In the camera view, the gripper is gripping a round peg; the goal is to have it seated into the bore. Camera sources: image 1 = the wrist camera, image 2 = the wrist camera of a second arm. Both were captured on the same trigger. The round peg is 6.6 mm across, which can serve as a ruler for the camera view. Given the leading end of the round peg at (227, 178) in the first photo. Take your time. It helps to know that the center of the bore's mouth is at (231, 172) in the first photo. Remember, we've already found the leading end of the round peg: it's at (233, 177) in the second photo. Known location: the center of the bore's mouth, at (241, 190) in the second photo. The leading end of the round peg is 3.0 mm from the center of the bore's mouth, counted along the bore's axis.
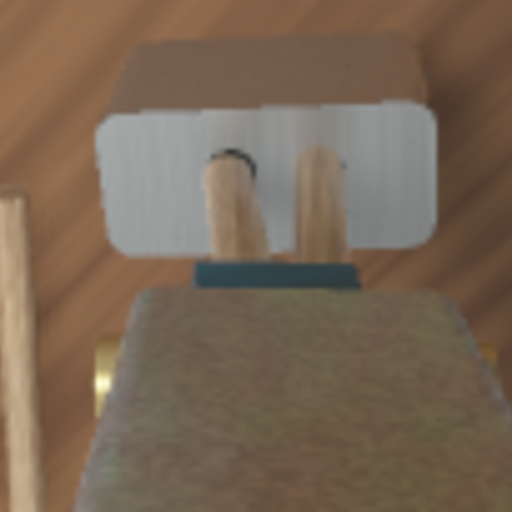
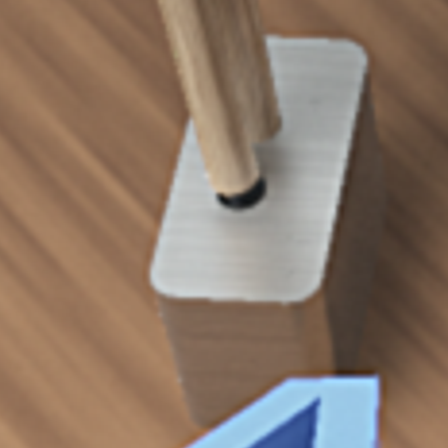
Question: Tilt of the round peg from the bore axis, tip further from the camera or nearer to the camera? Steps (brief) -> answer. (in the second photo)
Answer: If it were straight, the round peg would be seen about 43° from end-on
It's seen about 51° from end-on
Its rear end leans 51 - 43 = 8° further from the camera, so its tip points nearer to the camera
Final answer: Nearer
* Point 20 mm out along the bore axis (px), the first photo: (222, 241)
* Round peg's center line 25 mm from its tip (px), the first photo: (241, 253)
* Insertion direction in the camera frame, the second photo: [0.07, 0.59, 0.80]
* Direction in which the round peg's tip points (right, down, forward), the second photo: [0.14, 0.69, 0.71]
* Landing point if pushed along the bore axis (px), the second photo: (237, 192)
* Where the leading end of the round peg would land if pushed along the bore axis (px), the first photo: (228, 168)
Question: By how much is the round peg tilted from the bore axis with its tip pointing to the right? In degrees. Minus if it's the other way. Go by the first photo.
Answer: -6
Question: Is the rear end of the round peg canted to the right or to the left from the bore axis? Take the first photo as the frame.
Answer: Right
